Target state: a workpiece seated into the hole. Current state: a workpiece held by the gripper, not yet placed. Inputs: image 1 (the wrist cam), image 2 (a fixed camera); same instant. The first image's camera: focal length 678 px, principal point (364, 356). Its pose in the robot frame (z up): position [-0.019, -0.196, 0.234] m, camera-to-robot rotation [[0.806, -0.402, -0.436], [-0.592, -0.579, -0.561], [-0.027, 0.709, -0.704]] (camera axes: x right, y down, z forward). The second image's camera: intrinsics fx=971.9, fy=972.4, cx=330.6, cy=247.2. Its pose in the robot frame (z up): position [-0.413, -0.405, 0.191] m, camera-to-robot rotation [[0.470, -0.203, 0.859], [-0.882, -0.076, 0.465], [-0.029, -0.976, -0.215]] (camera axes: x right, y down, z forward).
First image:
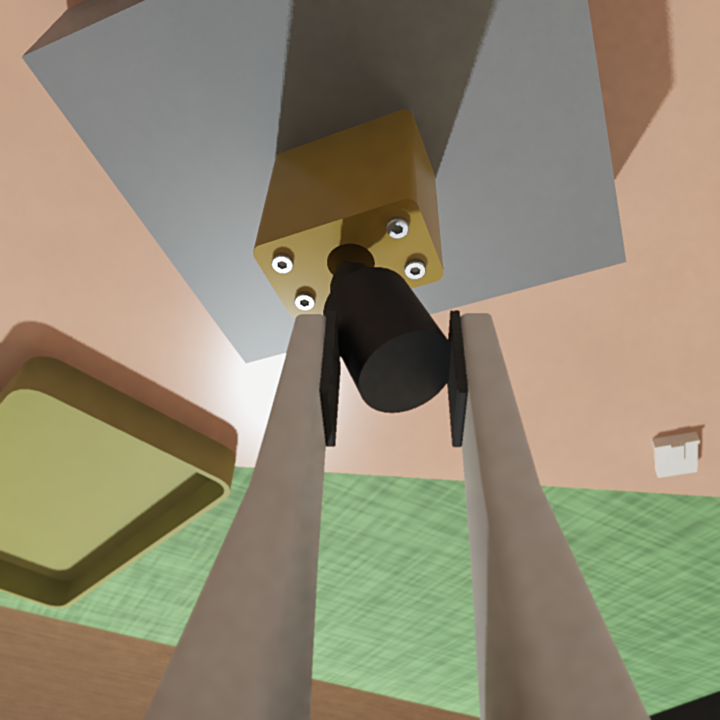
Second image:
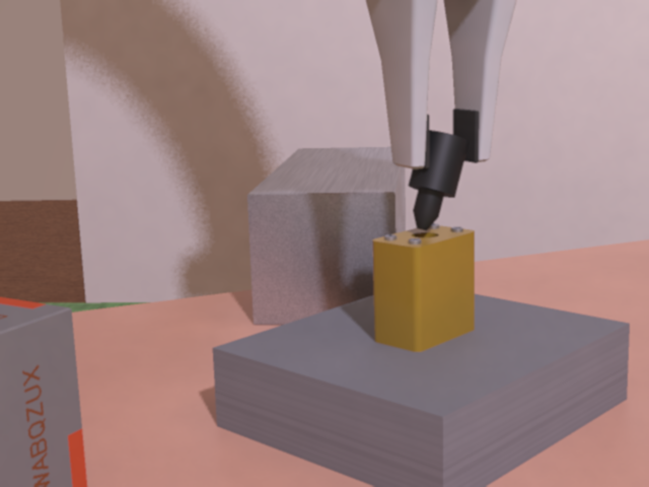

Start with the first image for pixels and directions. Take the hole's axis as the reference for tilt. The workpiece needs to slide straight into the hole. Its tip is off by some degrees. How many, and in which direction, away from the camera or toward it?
7 degrees, away from the camera.
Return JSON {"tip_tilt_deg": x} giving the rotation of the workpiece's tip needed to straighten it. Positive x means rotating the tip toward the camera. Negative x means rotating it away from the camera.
{"tip_tilt_deg": 7}
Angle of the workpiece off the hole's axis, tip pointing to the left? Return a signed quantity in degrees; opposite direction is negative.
20
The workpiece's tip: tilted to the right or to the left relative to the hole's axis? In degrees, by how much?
Left, 20°
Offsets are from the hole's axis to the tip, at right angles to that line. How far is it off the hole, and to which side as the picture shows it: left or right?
1.4 mm to the left
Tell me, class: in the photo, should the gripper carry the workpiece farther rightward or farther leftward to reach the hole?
It should carry it farther rightward.
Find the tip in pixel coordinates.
(344, 269)
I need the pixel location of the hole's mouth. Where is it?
(350, 263)
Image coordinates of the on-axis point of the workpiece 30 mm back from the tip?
(394, 352)
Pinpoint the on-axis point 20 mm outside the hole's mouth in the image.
(346, 325)
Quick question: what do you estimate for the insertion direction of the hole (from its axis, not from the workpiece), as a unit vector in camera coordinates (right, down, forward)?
[0.03, -0.71, 0.70]
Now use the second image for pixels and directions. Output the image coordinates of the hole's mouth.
(425, 235)
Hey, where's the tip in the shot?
(421, 229)
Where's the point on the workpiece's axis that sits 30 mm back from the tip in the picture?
(441, 153)
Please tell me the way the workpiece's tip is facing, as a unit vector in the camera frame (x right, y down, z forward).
[-0.25, 0.97, -0.03]
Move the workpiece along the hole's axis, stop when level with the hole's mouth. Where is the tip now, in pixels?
(421, 235)
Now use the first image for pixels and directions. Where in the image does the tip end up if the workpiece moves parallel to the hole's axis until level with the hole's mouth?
(344, 262)
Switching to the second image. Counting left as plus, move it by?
-1.2 mm
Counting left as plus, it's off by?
1.2 mm
